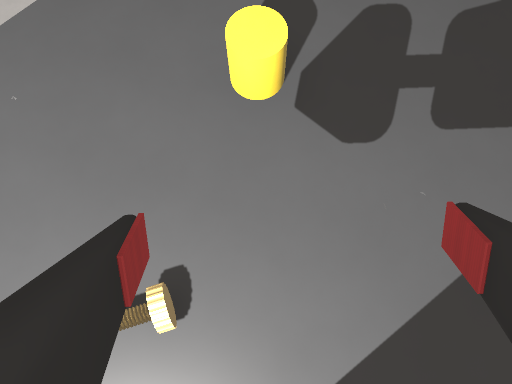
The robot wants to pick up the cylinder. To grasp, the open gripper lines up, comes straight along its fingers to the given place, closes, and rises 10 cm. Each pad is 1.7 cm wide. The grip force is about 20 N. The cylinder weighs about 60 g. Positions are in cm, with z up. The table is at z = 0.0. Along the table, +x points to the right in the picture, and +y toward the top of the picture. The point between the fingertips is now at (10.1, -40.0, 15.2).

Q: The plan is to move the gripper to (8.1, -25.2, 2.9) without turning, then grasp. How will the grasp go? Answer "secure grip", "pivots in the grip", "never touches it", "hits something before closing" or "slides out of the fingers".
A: secure grip

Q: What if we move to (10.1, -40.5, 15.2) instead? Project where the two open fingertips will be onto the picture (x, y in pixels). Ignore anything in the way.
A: (146, 249) and (445, 238)

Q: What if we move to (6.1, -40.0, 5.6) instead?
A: (112, 273) and (301, 266)

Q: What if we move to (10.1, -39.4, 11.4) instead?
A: (169, 238) and (408, 229)

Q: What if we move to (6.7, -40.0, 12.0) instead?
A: (80, 252) and (328, 243)
